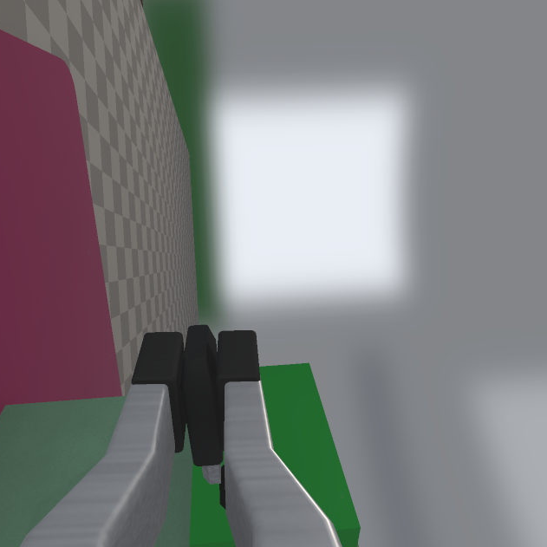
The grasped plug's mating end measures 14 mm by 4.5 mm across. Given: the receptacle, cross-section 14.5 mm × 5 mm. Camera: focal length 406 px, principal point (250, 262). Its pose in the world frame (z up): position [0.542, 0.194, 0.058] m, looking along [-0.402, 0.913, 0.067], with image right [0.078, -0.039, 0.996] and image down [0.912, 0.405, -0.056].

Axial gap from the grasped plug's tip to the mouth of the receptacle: 11 mm
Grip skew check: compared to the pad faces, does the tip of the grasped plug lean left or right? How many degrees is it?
Right, 3°
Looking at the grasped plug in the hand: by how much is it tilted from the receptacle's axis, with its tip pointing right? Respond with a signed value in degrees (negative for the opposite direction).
2
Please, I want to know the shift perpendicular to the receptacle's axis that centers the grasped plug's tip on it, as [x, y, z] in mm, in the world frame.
[0.0, 0.0, 3.6]
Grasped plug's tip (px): (213, 460)
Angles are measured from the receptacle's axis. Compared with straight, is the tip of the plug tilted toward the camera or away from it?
The tip is tilted 2° toward the camera.
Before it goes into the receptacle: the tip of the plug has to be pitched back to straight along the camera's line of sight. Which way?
Away from the lens
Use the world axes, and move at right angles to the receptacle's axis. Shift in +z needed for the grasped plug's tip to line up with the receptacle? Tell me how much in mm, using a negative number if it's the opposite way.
4
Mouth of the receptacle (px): (228, 485)
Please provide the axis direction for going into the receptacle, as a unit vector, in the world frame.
[0.62, 0.78, 0.00]
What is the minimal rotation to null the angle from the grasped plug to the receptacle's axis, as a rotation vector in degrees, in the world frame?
[-1, 1, 1]
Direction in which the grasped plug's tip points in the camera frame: [0.05, 0.89, 0.45]
